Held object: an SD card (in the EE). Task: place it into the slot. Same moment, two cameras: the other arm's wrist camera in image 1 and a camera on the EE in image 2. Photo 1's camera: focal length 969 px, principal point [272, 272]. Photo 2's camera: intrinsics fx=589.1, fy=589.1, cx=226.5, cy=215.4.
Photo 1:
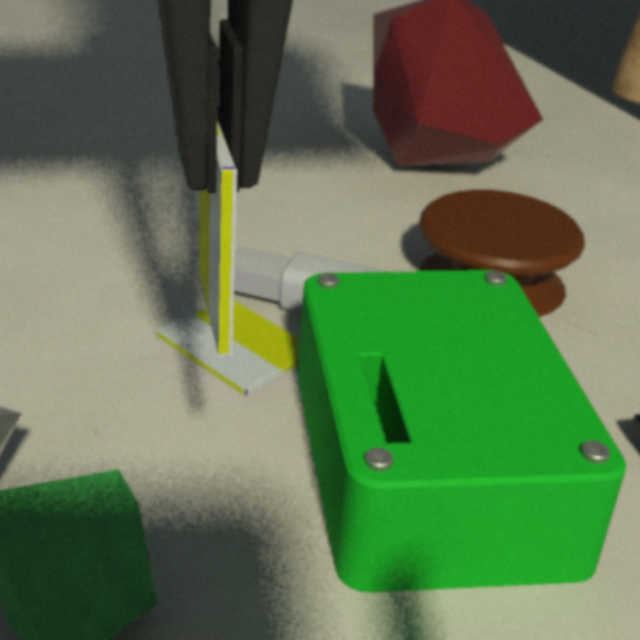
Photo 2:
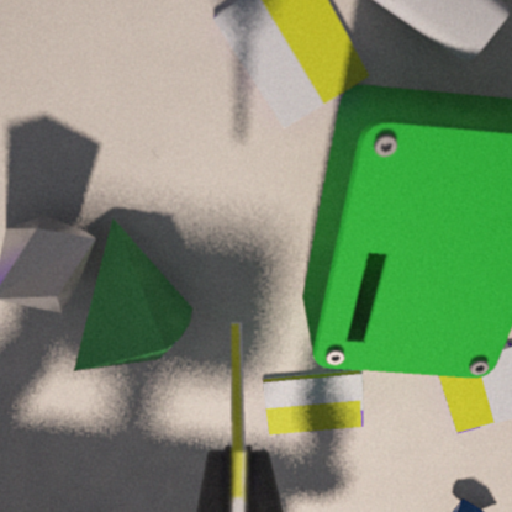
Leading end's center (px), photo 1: [214, 315]
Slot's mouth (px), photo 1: [384, 395]
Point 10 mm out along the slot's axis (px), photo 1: [389, 351]
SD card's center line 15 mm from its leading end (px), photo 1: [215, 236]
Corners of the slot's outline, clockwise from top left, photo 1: [359, 354], [382, 353], [411, 441], [386, 442]
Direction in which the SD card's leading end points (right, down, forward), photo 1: [-0.04, 0.86, 0.51]
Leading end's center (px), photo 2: [235, 366]
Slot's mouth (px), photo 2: [366, 299]
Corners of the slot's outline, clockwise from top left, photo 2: [368, 253], [387, 254], [364, 341], [347, 340]
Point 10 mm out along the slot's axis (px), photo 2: [375, 325]
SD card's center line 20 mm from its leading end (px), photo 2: [237, 442]
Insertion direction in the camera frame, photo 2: [0.00, -0.48, 0.88]
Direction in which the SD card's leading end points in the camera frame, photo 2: [0.00, -0.48, 0.88]
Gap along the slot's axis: 21 mm
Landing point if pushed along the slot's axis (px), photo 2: [234, 305]
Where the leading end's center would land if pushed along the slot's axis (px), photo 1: [213, 416]
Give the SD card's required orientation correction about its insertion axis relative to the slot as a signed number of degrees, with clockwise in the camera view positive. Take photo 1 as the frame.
5°
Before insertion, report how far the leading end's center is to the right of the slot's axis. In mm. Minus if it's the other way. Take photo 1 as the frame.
-31
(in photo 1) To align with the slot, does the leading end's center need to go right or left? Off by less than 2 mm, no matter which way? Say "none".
Right
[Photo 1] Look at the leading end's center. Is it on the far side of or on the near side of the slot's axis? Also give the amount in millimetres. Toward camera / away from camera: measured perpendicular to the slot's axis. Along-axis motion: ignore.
10 mm to the near side
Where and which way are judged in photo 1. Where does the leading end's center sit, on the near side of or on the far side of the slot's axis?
Near side
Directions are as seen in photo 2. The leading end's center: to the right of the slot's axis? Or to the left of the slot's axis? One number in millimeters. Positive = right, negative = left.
-32
